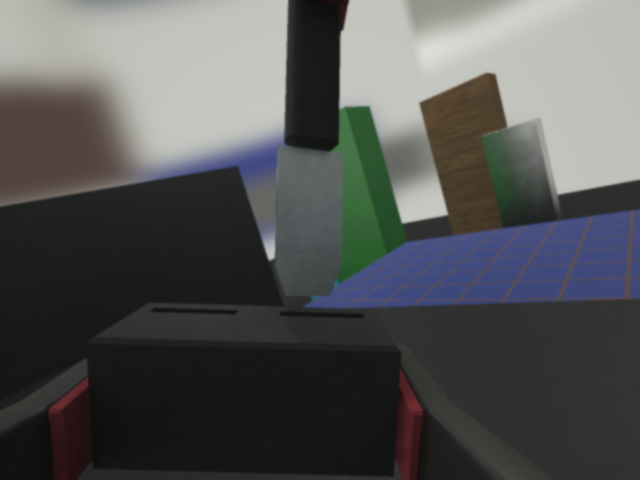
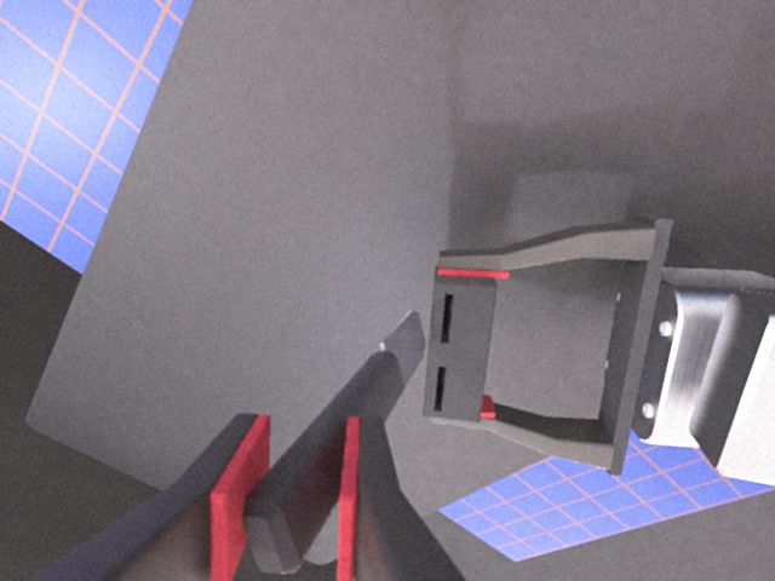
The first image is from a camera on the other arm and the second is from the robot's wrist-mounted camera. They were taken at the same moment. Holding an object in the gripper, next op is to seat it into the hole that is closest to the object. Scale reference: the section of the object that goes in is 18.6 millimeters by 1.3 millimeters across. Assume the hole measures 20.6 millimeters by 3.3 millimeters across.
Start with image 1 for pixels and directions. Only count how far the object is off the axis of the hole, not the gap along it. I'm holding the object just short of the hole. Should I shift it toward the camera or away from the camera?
I should shift it toward the camera.
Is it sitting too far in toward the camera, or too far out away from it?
Too far out away from it
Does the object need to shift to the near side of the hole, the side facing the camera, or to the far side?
near
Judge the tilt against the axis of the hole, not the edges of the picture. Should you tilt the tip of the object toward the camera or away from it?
away
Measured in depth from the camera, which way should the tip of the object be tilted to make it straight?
Away from the camera
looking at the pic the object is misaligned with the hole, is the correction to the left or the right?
to the right
